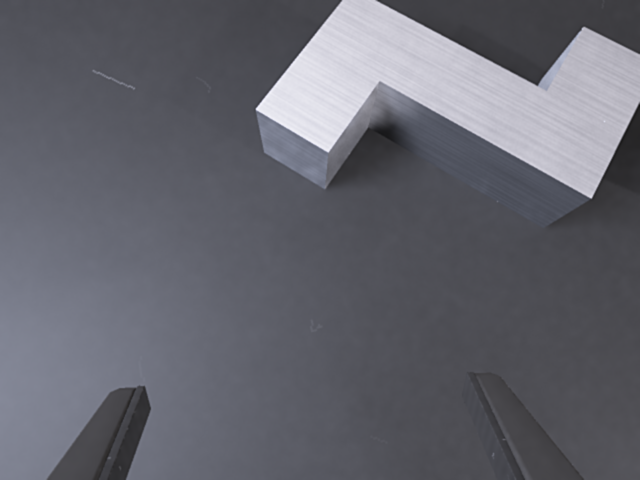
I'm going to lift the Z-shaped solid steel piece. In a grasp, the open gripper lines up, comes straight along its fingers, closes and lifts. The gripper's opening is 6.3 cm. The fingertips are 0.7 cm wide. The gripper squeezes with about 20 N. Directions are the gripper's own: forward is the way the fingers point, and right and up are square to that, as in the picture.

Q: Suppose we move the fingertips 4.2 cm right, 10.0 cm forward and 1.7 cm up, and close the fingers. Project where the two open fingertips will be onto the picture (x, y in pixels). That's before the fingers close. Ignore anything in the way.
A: [328, 153] and [491, 150]

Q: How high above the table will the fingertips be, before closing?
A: 1.2 cm

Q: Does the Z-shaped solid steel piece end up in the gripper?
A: No.

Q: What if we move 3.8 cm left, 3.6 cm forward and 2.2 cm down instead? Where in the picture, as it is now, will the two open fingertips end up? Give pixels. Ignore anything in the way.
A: [67, 358] and [285, 349]

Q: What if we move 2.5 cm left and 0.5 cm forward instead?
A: [31, 382] and [336, 369]

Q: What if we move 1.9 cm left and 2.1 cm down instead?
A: [79, 469] and [366, 455]

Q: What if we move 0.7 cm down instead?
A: [155, 422] and [458, 408]

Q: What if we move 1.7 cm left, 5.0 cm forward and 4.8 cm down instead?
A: [167, 385] and [348, 377]

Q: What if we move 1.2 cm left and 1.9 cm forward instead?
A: [122, 334] and [388, 324]
